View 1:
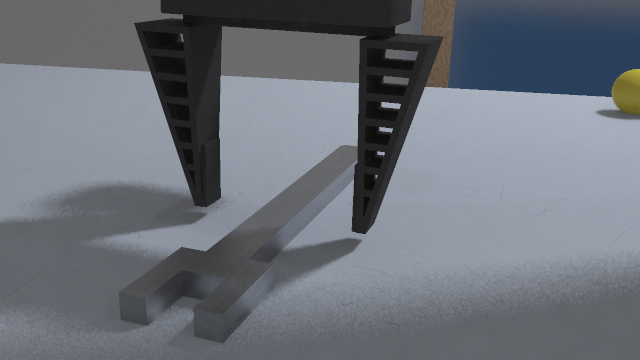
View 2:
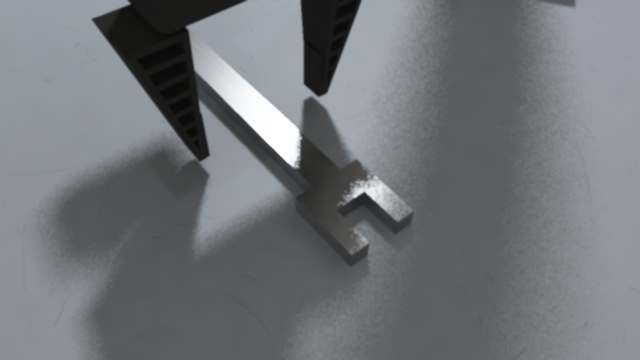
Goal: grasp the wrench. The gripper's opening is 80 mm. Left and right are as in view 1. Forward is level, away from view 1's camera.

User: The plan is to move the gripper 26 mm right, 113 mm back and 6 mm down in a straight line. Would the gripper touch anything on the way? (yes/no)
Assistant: yes
